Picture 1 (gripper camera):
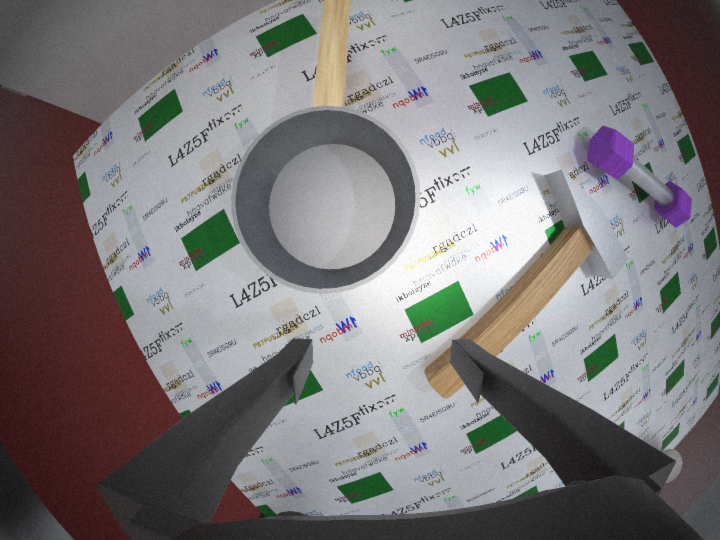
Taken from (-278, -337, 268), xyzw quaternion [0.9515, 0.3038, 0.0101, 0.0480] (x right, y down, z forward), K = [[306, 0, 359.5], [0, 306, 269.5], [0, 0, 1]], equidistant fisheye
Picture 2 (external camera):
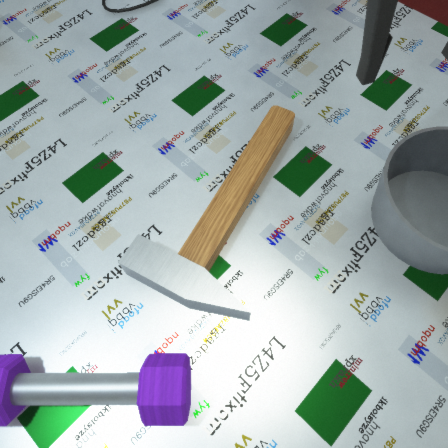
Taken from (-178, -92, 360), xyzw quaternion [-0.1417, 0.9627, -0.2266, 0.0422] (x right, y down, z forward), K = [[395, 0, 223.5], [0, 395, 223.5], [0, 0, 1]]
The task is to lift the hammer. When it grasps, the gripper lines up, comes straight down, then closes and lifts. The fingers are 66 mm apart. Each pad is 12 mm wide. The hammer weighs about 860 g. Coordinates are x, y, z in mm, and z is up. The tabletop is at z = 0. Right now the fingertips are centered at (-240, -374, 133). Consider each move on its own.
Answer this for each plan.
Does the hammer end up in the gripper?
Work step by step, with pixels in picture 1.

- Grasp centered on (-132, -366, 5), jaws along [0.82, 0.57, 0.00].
Open fingertips: (437, 357) and (500, 354)
Their height above the table: 5 mm
Way in: a finger hits the hammer at (441, 369).
Answer: No

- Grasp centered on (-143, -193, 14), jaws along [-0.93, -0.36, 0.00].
Open fingertips: (536, 193) and (585, 215)
Their height above the table: 14 mm
Way in: a finger hits the hammer at (595, 220).
Answer: No
